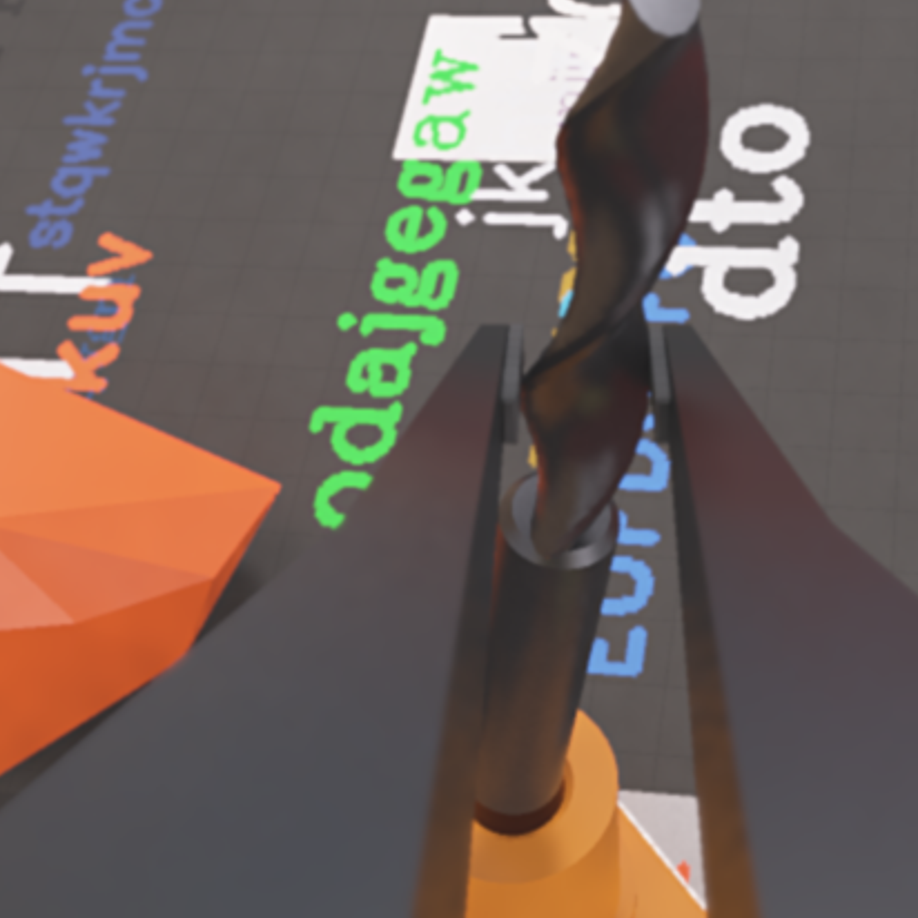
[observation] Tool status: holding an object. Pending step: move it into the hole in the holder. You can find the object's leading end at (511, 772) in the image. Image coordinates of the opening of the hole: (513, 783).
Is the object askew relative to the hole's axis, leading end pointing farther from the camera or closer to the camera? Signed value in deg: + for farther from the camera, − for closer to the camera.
-0.6

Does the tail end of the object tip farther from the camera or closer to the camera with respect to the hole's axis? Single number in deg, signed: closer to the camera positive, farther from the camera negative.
-0.6

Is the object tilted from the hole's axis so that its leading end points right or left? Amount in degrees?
left, 8.8°
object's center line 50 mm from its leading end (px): (559, 518)
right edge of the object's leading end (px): (551, 769)
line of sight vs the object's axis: 29.0°
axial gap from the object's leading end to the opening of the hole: 5 mm
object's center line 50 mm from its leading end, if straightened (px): (481, 529)
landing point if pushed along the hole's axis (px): (513, 790)
